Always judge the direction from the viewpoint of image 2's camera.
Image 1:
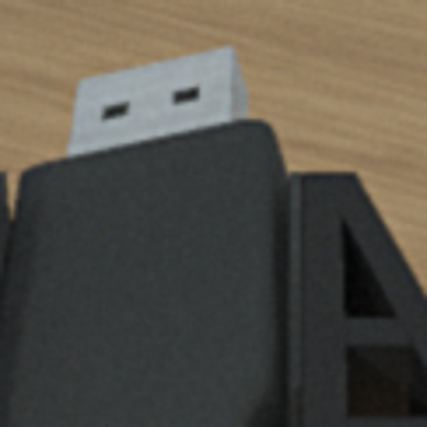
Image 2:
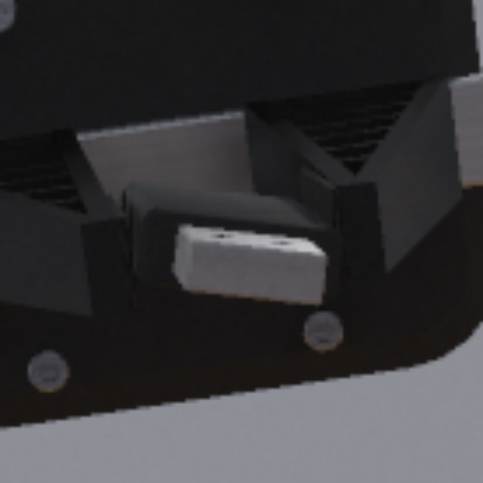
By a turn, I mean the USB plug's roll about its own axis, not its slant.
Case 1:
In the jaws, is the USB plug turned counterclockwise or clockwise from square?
Clockwise

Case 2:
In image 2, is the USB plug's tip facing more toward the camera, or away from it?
Toward
